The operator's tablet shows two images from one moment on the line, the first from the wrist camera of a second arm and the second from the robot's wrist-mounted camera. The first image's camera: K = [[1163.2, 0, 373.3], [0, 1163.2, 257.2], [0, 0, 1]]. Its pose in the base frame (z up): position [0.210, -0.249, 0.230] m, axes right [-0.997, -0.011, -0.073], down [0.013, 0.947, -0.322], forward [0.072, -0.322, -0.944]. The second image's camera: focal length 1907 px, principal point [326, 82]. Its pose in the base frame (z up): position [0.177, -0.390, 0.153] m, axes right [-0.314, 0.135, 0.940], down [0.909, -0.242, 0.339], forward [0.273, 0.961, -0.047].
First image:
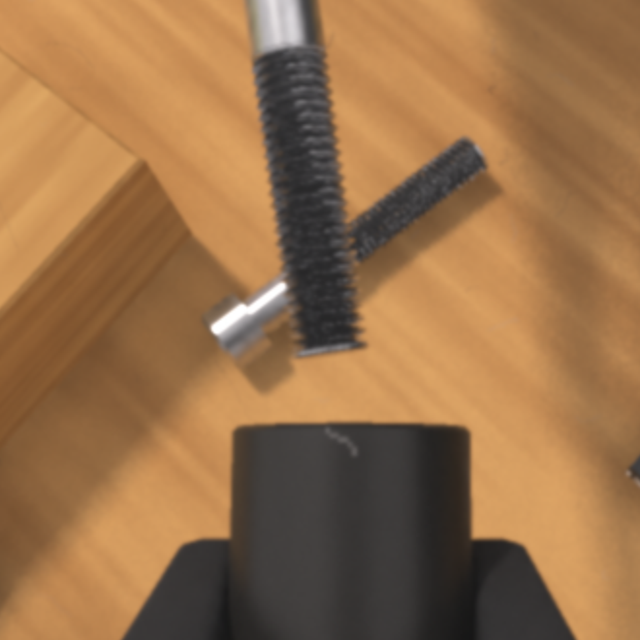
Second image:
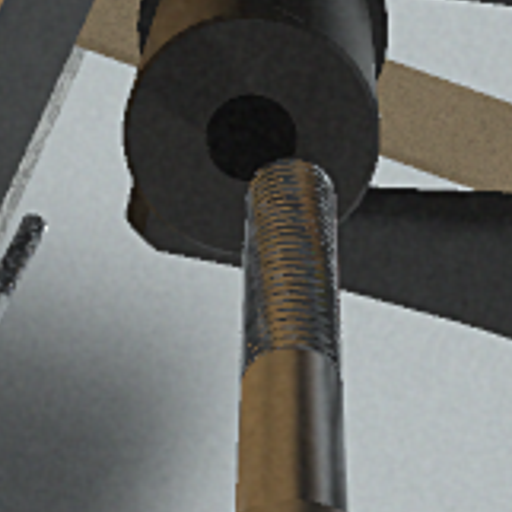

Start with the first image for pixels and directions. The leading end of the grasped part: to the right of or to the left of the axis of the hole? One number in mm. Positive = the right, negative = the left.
-1.6
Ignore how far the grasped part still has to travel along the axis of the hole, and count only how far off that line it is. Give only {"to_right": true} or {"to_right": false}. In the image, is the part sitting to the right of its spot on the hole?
{"to_right": false}
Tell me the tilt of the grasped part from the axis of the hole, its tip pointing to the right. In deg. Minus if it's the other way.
+8
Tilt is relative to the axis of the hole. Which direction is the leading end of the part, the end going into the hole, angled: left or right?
right
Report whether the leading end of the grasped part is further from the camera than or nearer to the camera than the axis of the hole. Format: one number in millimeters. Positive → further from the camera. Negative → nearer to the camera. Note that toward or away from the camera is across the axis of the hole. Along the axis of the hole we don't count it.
-3.2
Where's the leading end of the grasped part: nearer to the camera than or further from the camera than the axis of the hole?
Nearer
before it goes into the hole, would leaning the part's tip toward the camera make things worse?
no
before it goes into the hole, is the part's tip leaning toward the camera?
no
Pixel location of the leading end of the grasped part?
[330, 354]
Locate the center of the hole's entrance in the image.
[351, 426]
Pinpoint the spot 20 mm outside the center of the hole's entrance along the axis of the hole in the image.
[352, 169]
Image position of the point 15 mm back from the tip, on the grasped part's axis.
[302, 156]
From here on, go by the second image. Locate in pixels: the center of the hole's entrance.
[251, 138]
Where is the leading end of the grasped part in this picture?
[290, 194]
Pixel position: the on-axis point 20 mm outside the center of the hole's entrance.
[239, 245]
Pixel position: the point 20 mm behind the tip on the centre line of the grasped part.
[291, 363]
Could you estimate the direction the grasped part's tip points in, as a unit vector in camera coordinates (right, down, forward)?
[-0.02, -0.43, 0.90]
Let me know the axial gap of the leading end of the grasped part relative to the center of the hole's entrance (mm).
5.2 mm
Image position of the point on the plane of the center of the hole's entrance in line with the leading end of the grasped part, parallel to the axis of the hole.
[291, 169]
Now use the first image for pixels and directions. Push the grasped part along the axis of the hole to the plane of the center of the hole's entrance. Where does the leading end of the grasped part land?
[330, 425]
